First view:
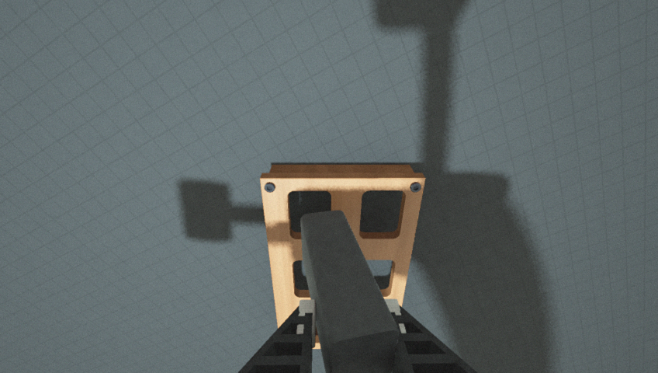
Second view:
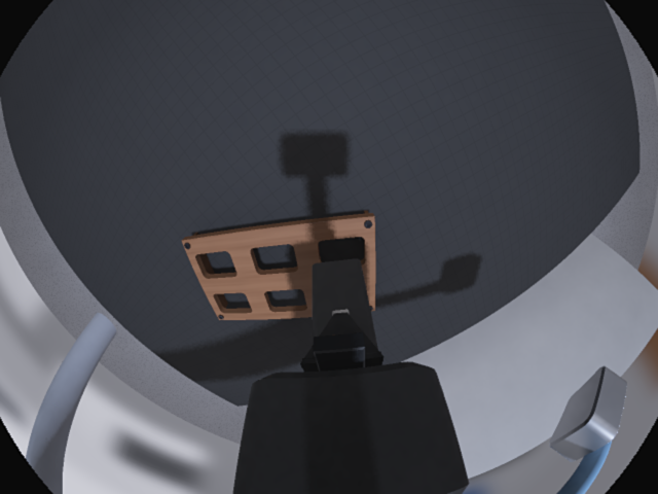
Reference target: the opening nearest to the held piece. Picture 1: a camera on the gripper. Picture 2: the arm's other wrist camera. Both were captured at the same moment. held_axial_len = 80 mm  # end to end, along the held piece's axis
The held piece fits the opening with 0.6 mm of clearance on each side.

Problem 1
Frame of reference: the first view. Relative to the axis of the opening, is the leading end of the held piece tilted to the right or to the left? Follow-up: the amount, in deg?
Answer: Left, 11°
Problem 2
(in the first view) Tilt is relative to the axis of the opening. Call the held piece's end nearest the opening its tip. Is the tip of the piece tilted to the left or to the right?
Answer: The tip is tilted to the left.
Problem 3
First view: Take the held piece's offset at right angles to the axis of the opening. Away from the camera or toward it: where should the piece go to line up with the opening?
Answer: Toward it
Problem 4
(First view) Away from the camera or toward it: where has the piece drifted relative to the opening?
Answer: Away from it
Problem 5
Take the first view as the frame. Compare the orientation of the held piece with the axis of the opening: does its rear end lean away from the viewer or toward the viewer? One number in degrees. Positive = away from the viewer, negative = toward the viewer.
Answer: -1
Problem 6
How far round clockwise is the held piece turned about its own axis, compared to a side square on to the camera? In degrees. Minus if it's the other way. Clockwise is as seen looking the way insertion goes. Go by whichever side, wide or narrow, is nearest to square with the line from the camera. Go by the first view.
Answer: 14
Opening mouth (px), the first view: x=309, y=216
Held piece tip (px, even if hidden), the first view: x=322, y=236
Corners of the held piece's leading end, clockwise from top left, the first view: x=301, y=214, x=343, y=209, x=341, y=255, x=303, y=261
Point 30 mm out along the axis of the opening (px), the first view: x=307, y=247
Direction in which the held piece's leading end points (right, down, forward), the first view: [-0.21, -0.47, 0.86]
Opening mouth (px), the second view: x=342, y=253
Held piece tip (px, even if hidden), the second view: x=337, y=272
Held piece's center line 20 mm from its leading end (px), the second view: x=339, y=292
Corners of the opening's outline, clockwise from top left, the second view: x=316, y=240, x=364, y=235, x=365, y=264, x=321, y=269
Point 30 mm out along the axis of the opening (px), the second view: x=344, y=275
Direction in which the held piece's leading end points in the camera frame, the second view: [-0.05, -0.65, 0.76]
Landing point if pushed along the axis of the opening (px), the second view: x=336, y=262
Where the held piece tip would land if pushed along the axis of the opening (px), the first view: x=322, y=222
